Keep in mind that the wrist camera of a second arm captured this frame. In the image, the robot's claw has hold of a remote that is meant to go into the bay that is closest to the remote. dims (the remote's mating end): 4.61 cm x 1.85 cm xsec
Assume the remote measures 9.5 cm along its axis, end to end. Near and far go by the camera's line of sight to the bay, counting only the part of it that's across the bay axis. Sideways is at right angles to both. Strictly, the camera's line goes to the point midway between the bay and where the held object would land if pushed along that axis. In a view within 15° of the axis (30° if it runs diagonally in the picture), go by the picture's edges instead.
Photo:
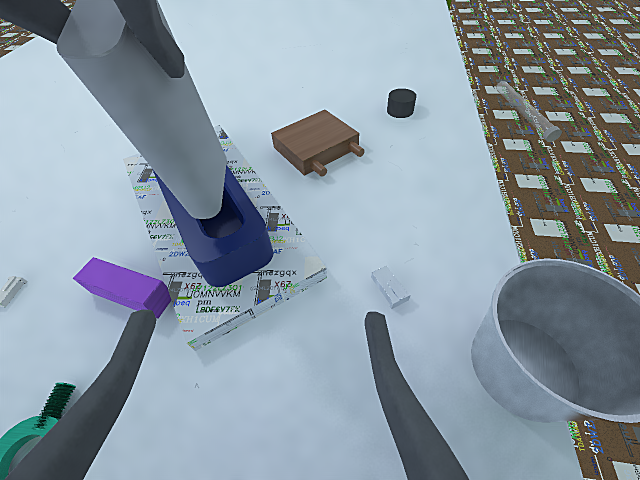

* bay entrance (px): (214, 206)
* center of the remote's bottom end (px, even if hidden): (208, 183)
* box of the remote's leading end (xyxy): [189, 152, 225, 218]
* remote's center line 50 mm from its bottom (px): (169, 118)
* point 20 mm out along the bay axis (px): (203, 182)
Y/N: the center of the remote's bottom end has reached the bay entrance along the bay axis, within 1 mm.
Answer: no
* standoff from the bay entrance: 20.5 mm
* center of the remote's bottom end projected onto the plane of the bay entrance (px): (219, 208)
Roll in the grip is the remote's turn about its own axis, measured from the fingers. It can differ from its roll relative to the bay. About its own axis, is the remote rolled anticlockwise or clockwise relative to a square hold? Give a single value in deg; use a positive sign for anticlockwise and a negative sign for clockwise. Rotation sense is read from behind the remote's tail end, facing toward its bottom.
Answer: 0
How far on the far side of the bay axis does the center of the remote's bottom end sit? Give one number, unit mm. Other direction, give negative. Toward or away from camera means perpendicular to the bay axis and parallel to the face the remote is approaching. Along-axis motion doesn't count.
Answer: -3.3
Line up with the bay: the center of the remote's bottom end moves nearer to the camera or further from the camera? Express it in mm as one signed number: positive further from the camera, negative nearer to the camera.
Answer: 3.3
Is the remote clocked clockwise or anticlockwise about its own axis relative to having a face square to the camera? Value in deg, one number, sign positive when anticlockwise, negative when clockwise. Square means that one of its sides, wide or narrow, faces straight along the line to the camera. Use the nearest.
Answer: -31
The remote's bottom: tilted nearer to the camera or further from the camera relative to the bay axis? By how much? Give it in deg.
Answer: further, 14°
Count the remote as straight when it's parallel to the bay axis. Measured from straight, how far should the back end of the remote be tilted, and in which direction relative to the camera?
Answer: 14°, away from the camera
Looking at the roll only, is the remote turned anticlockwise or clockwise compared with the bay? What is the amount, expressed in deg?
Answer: clockwise, 30°
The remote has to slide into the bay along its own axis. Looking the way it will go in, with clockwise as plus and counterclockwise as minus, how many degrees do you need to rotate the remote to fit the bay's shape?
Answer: -30°
